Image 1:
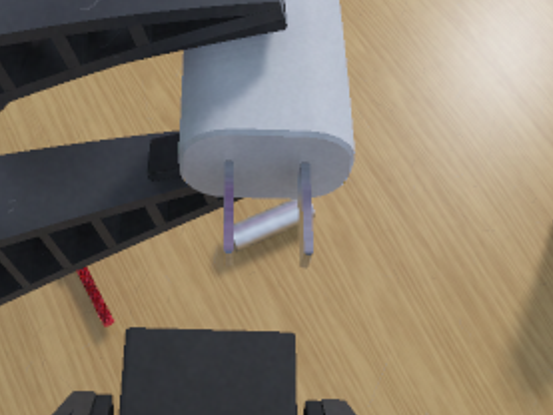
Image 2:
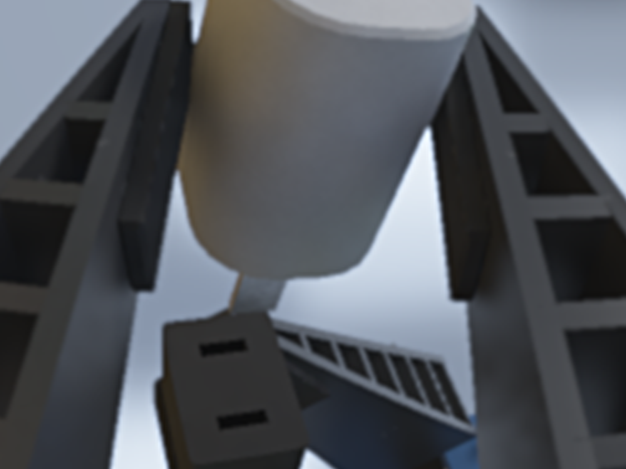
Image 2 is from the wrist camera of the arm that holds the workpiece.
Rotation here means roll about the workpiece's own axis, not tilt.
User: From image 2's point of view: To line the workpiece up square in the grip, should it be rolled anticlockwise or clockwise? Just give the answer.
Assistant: Clockwise
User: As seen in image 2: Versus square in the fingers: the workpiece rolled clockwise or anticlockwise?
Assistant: Anticlockwise
